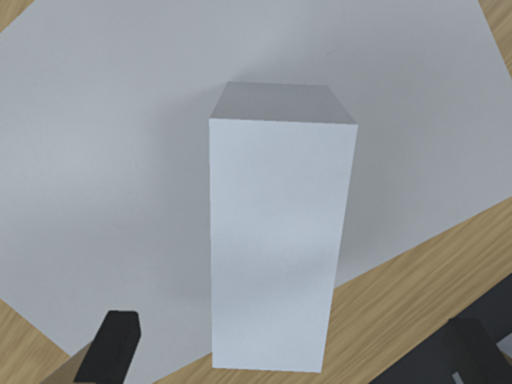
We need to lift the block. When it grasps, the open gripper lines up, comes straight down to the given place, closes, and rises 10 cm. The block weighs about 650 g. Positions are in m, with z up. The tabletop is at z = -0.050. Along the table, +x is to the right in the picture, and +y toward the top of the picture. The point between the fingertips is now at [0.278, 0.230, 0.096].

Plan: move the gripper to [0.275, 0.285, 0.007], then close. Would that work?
No.
